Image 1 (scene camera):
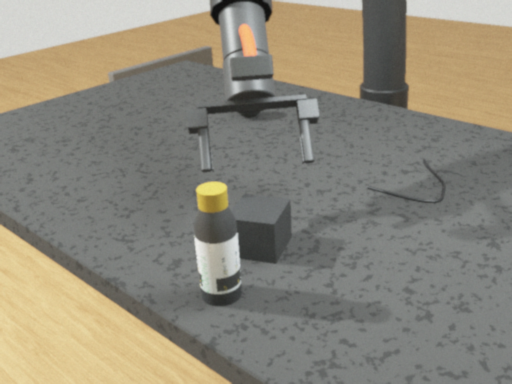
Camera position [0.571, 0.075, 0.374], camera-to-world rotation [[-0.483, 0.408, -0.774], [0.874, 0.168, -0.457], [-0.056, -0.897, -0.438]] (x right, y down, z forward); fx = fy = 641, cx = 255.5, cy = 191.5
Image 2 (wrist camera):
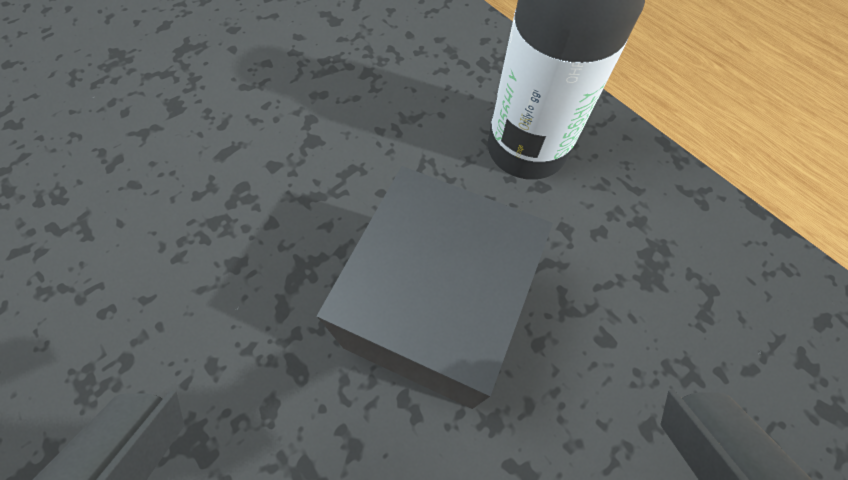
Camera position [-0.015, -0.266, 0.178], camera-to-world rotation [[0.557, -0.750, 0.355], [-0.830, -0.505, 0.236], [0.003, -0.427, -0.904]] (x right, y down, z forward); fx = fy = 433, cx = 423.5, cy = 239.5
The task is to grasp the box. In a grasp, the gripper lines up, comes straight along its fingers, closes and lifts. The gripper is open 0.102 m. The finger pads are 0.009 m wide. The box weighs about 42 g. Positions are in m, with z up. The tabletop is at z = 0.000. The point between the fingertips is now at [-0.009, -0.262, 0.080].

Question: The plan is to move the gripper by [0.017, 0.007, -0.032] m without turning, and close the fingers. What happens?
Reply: It slips out of the fingers as they lift.

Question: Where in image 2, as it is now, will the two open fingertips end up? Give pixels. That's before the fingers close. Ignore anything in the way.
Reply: [262, 352] and [608, 352]

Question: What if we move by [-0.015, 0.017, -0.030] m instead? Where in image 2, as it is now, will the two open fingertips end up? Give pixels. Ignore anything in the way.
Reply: [152, 427] and [529, 427]

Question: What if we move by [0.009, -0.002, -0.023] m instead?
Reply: [255, 388] and [640, 388]
